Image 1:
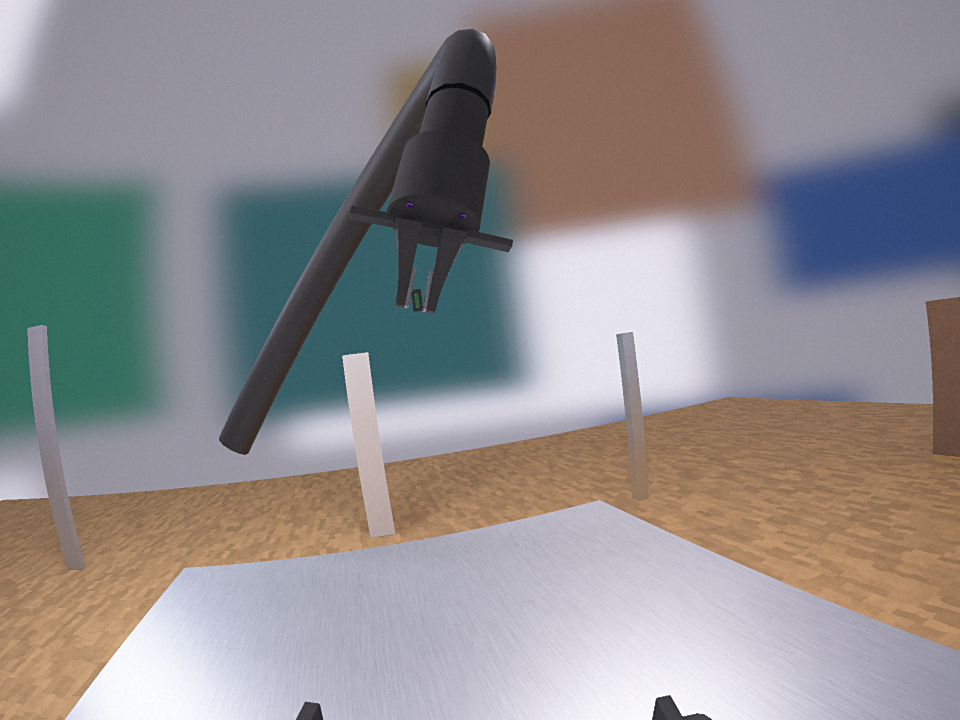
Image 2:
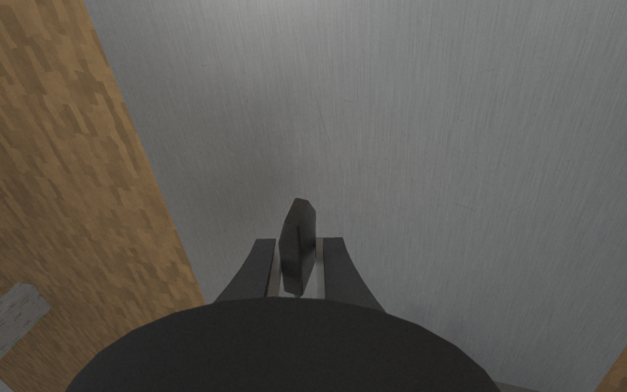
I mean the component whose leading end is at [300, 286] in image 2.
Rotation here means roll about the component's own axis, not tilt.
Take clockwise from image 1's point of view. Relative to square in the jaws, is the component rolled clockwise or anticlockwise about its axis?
Anticlockwise
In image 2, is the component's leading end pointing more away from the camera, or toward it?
Away
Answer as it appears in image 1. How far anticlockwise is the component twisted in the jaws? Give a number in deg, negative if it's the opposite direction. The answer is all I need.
18
